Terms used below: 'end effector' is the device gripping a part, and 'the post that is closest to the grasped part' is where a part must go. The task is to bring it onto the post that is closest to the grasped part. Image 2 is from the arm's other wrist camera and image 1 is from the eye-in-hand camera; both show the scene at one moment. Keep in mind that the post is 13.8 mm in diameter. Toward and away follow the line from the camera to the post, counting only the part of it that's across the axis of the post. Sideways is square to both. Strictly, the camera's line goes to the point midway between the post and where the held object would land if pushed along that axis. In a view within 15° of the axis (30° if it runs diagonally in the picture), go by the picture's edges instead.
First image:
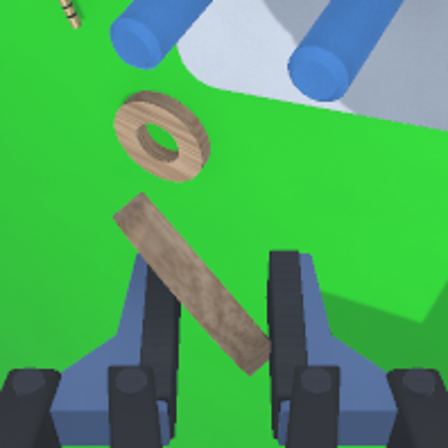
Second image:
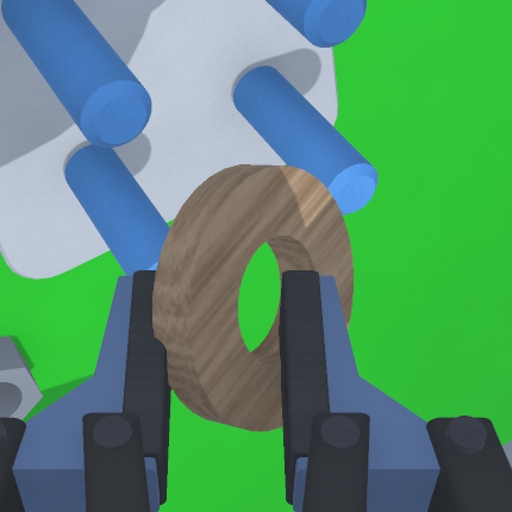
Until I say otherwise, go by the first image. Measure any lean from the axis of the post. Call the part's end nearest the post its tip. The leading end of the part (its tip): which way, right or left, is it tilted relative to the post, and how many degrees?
Right, 16°
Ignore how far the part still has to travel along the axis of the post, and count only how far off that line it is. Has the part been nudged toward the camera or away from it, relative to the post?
Away from it
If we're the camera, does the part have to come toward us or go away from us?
toward us
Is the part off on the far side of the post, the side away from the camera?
Yes
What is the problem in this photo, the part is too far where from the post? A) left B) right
B
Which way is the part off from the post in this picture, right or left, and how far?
Right, 3.7 mm
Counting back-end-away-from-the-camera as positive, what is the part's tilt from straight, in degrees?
32 degrees
